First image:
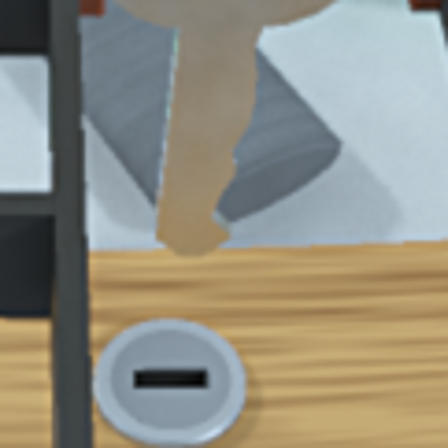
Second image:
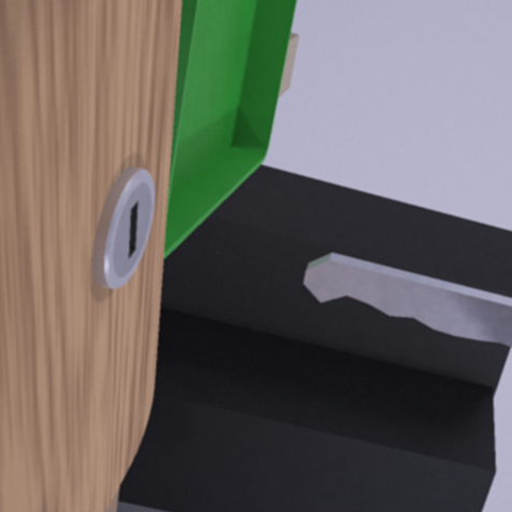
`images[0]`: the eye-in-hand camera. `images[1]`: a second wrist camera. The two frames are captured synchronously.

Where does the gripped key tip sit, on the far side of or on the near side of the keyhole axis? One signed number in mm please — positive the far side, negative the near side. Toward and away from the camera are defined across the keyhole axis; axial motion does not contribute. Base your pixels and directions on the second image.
0.1
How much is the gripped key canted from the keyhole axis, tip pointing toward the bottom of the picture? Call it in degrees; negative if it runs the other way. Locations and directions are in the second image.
0
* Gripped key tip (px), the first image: (190, 248)
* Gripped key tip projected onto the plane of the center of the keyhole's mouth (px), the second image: (133, 229)
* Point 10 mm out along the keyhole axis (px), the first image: (178, 331)
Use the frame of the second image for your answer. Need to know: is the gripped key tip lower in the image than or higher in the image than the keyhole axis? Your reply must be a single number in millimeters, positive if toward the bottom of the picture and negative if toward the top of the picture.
-0.1
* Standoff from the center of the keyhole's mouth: 25.2 mm
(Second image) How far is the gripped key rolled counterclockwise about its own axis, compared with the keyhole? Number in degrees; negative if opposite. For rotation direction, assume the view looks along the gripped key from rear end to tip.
0
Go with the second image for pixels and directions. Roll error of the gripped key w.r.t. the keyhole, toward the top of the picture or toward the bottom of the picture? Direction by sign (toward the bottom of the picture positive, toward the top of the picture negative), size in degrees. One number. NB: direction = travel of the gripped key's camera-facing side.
0
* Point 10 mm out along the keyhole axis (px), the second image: (202, 247)
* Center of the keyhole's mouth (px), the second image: (132, 230)
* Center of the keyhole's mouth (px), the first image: (170, 379)
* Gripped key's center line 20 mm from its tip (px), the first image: (209, 121)
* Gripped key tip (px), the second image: (306, 273)
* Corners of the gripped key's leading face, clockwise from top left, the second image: (309, 263), (306, 275), (303, 283), (306, 270)
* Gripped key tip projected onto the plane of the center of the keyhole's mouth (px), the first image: (170, 378)
